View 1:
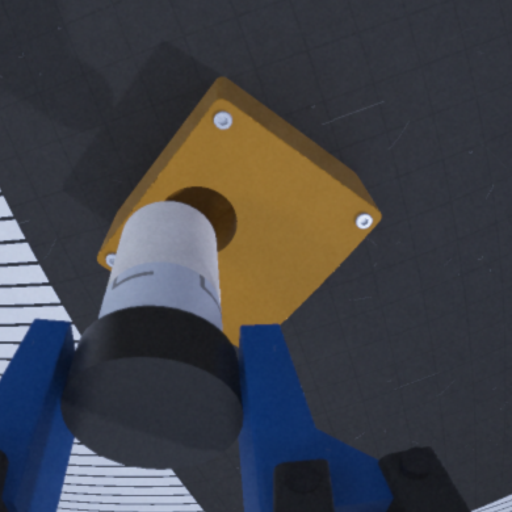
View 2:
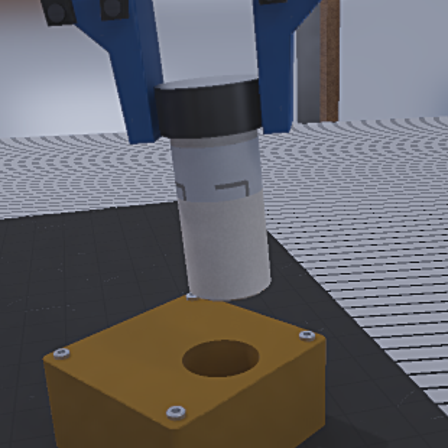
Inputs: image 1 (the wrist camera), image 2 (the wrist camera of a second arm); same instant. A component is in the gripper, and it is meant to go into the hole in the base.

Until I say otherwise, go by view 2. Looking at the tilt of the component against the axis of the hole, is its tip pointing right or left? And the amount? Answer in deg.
Right, 3.2°
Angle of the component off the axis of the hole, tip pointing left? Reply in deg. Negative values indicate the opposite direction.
-3.2
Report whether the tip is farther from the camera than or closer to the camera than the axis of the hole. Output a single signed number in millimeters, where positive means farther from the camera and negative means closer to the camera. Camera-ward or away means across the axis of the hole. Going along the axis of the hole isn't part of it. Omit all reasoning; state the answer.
-10
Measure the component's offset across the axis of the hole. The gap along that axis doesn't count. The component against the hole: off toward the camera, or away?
toward the camera
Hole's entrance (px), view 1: (197, 222)
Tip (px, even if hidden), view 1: (168, 241)
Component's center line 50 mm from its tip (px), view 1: (155, 372)
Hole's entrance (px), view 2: (220, 357)
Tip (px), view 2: (230, 286)
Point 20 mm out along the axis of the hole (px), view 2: (217, 303)
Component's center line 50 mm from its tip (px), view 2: (212, 124)
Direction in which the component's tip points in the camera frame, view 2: [0.09, 0.94, 0.34]
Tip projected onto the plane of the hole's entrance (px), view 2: (234, 372)
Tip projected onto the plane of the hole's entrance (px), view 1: (178, 196)
